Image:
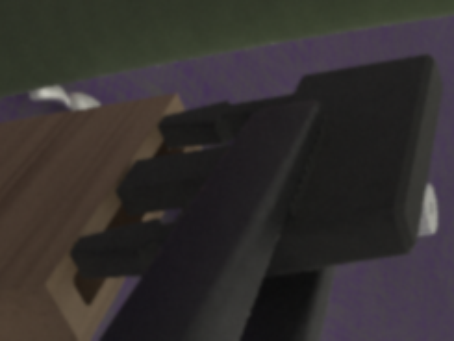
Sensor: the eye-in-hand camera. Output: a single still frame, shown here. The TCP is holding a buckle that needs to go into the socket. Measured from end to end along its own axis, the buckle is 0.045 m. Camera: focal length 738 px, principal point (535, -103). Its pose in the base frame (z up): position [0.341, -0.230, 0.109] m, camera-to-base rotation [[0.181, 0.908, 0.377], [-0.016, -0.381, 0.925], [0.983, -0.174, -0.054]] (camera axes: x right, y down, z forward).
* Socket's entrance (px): (137, 203)
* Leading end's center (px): (129, 188)
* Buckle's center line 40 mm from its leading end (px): (391, 145)
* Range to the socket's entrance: 13.4 cm
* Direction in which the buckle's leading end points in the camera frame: [-0.98, 0.18, 0.06]
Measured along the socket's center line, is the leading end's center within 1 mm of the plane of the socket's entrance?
Yes
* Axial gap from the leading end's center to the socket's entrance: 0.3 mm
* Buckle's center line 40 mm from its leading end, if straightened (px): (392, 146)
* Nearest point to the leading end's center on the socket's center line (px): (138, 203)
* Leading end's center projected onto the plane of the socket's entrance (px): (127, 188)
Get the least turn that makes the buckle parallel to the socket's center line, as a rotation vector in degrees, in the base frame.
[0, 1, 0]
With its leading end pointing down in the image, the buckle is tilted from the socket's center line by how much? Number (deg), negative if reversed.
0
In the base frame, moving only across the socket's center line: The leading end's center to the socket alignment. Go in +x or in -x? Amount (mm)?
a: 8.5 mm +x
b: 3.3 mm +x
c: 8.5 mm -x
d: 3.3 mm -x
b
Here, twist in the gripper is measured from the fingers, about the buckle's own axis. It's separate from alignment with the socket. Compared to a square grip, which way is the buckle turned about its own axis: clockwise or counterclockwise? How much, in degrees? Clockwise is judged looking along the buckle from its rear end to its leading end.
0°
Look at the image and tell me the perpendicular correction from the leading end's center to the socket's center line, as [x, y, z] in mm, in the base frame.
[3.3, 0.3, 0.0]
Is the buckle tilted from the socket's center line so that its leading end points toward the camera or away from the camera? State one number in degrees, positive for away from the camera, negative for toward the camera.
1
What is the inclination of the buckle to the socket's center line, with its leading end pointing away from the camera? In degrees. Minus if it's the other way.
1
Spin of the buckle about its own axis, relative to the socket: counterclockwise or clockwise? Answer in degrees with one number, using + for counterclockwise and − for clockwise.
0
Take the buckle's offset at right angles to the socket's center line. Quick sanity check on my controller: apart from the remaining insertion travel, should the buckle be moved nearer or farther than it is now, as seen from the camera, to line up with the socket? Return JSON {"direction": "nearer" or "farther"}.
{"direction": "farther"}
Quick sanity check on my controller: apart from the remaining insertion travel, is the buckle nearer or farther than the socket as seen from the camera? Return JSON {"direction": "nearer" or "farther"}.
{"direction": "nearer"}
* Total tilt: 1°
